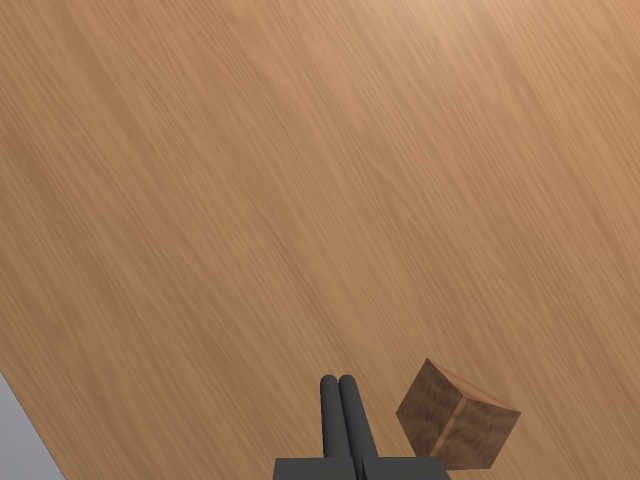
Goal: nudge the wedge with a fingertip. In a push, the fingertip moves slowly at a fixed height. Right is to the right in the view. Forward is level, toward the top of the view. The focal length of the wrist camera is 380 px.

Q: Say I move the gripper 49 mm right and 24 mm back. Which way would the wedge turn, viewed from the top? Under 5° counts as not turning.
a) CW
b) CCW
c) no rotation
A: b

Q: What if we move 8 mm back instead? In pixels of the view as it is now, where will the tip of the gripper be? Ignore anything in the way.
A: [337, 405]

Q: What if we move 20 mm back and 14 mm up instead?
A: [340, 456]

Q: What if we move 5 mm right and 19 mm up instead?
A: [356, 406]

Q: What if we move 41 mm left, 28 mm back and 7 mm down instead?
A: [236, 448]
